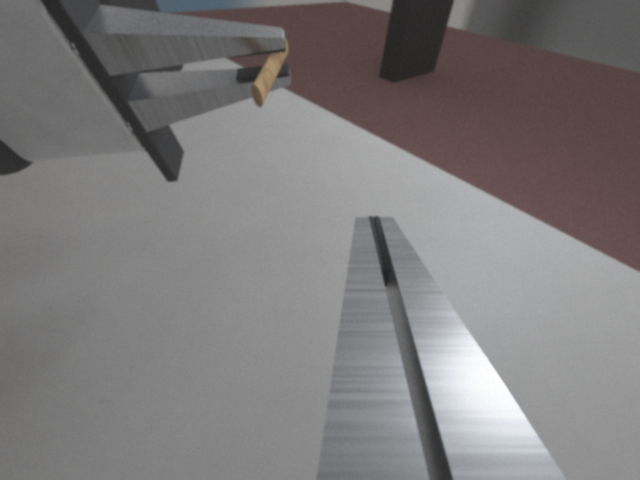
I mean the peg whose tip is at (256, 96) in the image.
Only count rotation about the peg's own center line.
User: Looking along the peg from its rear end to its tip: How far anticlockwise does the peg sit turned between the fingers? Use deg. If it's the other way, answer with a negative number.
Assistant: -6.3
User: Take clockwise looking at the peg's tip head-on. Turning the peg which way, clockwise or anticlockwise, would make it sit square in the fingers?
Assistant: clockwise
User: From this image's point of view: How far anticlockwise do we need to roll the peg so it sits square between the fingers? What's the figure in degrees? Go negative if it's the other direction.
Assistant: -6.3
